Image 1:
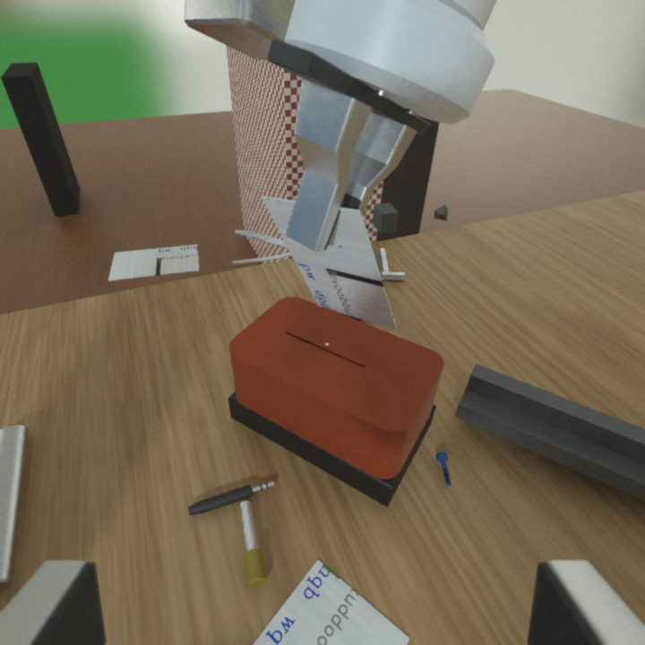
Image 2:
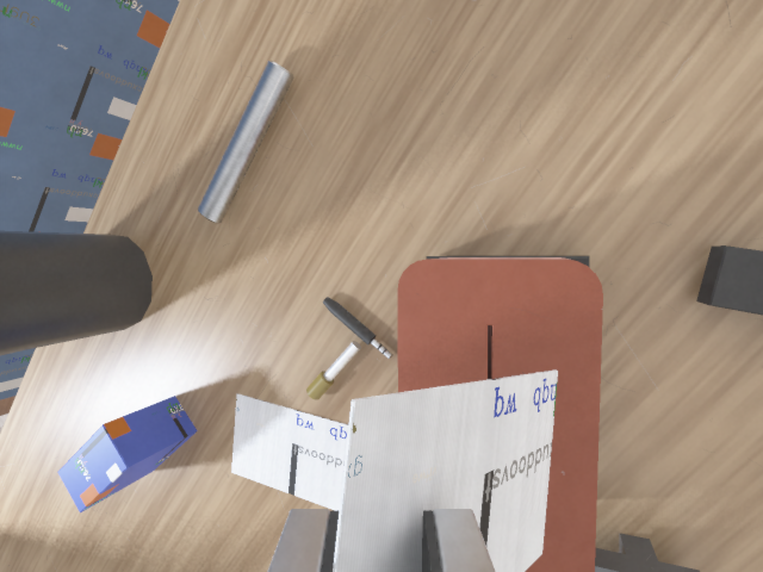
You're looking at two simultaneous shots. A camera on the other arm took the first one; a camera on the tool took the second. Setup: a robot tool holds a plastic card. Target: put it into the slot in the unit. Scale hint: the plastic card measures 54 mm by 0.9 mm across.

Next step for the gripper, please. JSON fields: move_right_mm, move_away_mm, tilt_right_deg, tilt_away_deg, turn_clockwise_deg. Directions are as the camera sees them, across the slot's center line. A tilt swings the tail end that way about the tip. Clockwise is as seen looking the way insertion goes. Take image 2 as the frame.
{"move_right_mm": -20.1, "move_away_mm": -8.0, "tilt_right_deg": 22, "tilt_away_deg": 8, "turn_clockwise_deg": -2}
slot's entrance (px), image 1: (323, 348)
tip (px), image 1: (355, 316)
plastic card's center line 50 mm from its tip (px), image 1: (330, 258)
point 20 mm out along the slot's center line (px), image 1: (324, 322)
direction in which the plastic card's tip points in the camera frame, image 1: [0.32, 0.58, 0.75]
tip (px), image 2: (549, 460)
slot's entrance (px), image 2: (488, 402)
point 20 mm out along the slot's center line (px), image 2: (481, 425)
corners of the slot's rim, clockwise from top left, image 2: (487, 328), (492, 328), (490, 476), (486, 475)
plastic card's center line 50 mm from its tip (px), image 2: (461, 511)
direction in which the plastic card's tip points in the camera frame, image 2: [0.67, 0.11, 0.74]
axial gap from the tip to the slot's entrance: 0.0153 m
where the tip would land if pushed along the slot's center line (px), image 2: (547, 438)
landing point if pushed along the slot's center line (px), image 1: (353, 336)
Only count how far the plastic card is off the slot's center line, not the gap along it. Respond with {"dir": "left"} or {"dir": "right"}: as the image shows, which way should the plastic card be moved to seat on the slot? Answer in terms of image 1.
{"dir": "left"}
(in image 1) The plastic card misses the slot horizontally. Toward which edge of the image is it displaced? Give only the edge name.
right
